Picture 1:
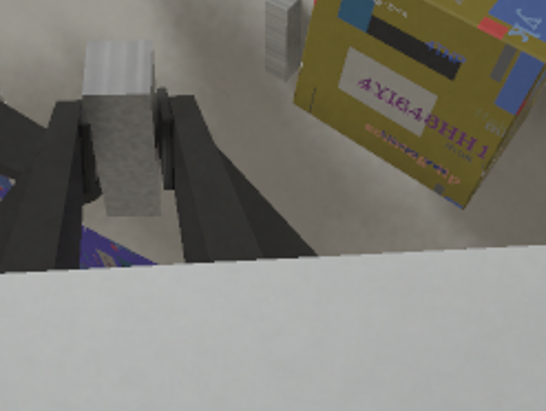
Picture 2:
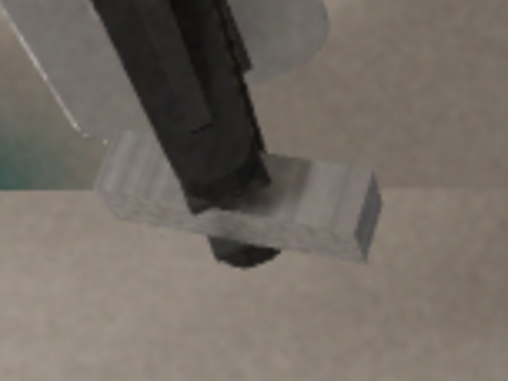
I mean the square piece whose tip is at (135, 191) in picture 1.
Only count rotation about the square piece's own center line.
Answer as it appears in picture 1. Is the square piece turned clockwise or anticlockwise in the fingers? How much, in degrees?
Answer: clockwise, 5°
